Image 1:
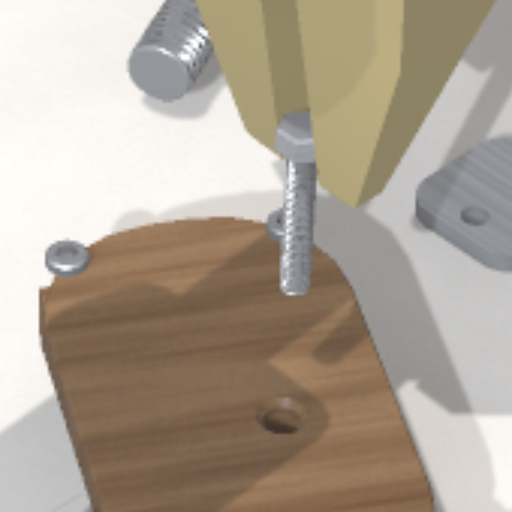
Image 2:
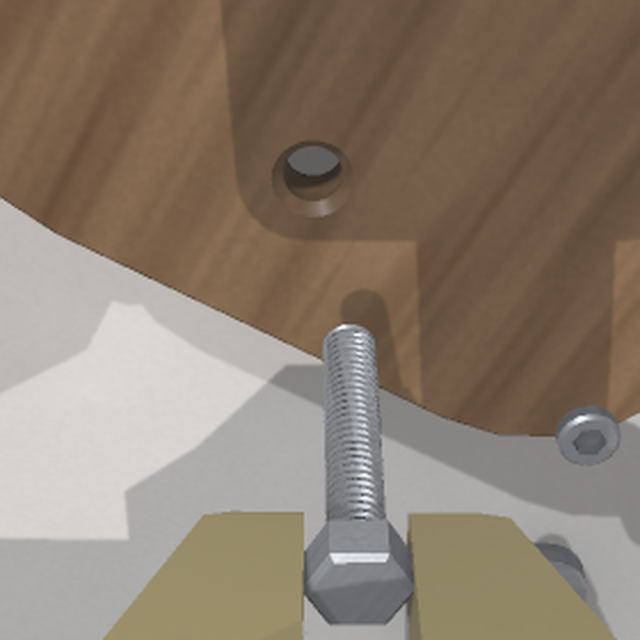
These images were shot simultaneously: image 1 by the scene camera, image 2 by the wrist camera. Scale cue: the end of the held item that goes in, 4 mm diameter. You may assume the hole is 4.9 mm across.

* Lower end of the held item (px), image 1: [294, 286]
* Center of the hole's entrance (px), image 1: [282, 415]
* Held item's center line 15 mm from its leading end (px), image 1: [300, 195]
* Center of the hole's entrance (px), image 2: [312, 179]
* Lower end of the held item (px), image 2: [349, 344]
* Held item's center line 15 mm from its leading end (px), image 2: [354, 476]
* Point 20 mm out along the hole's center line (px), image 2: [311, 307]
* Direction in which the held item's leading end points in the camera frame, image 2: [-0.01, -0.67, 0.74]
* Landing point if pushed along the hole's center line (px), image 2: [346, 228]
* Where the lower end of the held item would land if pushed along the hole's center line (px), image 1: [292, 388]
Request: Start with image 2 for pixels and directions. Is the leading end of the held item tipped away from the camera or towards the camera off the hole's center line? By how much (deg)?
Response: 3° towards
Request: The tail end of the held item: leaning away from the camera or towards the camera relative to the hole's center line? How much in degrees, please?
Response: 3° away
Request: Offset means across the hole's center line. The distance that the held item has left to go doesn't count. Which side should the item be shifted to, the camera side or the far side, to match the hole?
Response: The camera side, 5 mm.
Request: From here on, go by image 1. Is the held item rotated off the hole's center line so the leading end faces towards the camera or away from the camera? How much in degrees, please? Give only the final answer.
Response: 3° towards
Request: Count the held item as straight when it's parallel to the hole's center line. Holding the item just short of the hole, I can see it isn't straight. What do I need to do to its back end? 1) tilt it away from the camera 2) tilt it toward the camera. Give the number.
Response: 2
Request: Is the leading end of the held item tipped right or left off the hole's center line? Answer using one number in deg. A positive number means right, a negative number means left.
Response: -2
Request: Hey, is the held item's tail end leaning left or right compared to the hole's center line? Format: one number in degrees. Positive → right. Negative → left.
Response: 2
